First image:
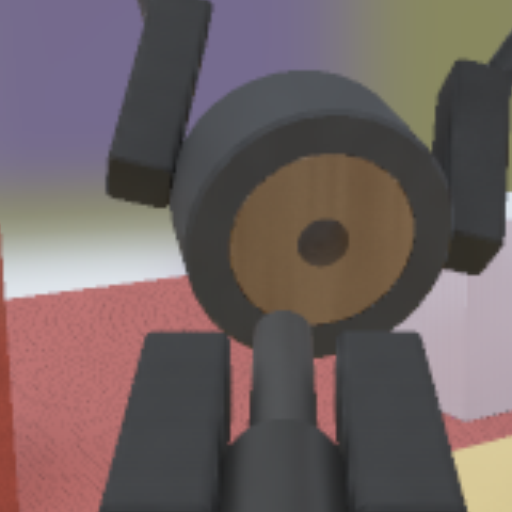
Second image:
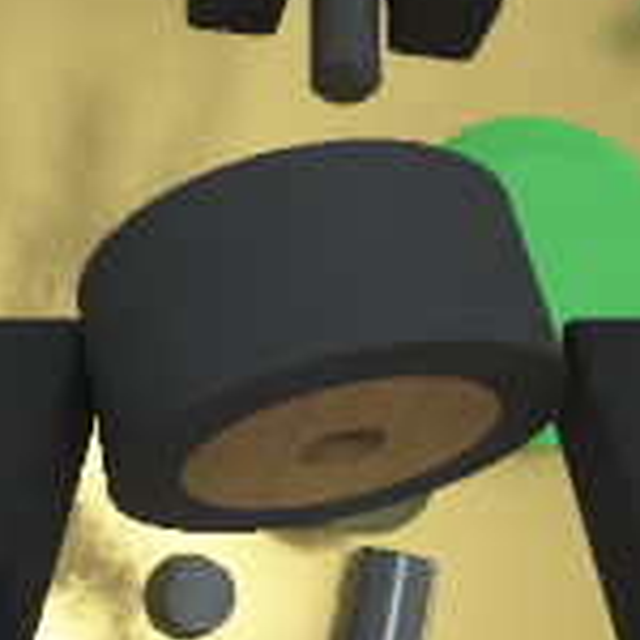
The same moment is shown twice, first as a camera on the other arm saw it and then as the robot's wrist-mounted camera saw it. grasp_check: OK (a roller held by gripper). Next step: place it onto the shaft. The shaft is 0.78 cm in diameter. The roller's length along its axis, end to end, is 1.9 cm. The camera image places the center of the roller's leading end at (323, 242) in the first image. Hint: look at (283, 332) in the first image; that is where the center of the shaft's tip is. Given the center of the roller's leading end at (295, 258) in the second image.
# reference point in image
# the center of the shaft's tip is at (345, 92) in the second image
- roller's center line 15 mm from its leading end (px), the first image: (301, 202)
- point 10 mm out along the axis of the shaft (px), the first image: (283, 300)
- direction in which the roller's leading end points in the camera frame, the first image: [0.21, 0.43, -0.88]
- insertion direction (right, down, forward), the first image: [0.00, 0.37, -0.93]
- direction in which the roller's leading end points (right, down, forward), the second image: [-0.21, -0.84, 0.50]
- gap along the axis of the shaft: 22.1 mm
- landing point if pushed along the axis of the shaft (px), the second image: (296, 65)
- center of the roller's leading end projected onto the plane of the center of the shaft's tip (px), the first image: (329, 306)

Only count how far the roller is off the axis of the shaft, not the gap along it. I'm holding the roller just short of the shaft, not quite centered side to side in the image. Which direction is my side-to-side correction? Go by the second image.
Rightward.

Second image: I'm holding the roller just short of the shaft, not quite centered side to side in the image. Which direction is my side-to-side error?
Leftward.

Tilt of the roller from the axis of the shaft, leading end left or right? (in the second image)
left

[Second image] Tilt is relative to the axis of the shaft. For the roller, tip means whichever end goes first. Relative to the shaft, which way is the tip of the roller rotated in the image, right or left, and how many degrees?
Left, 13 degrees

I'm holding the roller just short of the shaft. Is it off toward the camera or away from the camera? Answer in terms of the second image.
It's off toward the camera.

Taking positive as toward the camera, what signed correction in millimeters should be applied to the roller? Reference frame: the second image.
-5.1 mm

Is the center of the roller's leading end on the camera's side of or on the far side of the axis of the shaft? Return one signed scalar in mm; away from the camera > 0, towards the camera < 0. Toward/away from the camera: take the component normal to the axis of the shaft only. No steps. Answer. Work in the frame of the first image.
-3.5

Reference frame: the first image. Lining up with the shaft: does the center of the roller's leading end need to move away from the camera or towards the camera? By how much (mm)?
away, 3.5 mm
